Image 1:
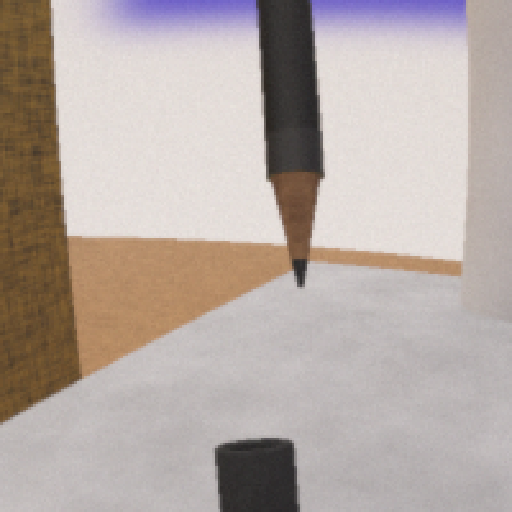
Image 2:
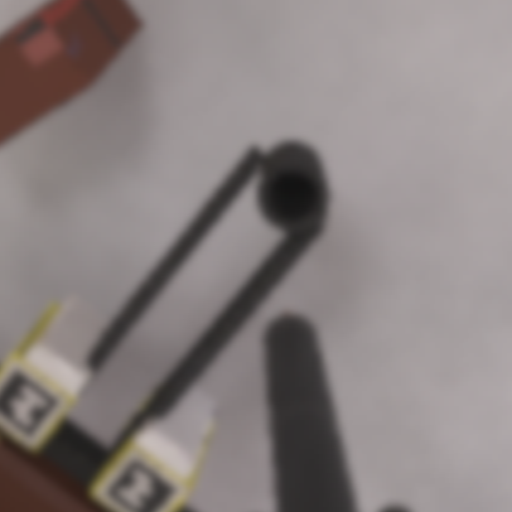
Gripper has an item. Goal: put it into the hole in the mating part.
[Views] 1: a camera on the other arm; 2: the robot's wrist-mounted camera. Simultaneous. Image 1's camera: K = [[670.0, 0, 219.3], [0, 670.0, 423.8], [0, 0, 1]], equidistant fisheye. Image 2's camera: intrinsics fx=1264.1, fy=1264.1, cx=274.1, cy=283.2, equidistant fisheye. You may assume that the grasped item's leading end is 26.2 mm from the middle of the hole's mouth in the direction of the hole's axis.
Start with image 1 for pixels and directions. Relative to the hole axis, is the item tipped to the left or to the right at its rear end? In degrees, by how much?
Right, 3 degrees

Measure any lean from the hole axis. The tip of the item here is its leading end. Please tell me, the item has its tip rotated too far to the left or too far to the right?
Too far to the left.
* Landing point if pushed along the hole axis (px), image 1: (313, 453)
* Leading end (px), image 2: (286, 312)

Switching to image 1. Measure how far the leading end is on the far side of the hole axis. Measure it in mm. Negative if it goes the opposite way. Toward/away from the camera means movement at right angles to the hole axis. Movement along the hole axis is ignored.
-13.6

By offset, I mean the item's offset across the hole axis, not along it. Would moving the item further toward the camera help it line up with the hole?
No
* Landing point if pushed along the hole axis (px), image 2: (285, 281)
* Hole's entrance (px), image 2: (293, 196)
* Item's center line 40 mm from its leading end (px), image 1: (287, 51)
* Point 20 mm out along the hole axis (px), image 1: (244, 332)
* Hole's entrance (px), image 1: (254, 444)
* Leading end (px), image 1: (300, 287)

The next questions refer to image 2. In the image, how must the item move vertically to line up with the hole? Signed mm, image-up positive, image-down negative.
+16.7 mm

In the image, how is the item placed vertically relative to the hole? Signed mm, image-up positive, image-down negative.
-16.7 mm
